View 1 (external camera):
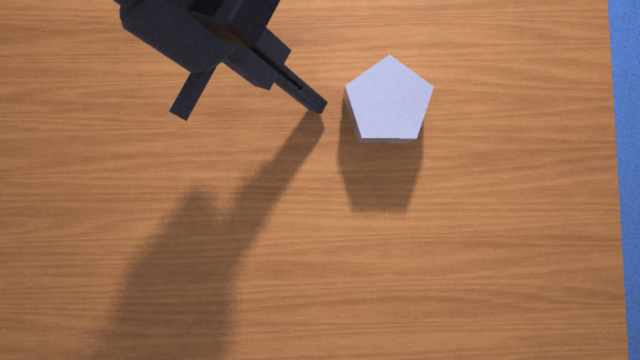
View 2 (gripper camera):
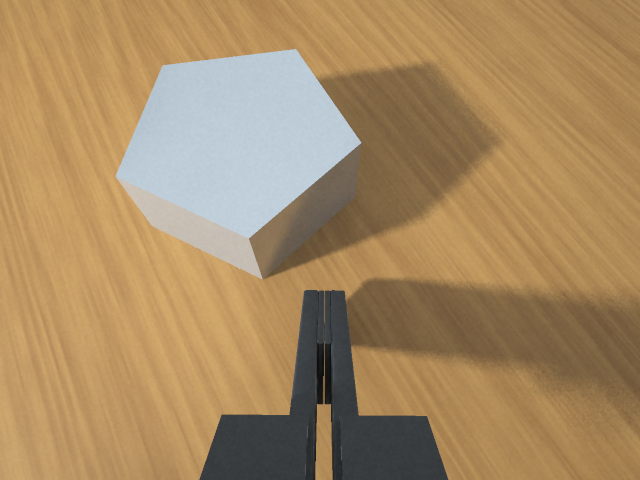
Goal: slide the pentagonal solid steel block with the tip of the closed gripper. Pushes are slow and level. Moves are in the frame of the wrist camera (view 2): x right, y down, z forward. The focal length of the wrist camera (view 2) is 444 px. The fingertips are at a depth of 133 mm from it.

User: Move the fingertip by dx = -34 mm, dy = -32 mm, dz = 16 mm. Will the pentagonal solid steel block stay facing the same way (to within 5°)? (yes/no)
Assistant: no
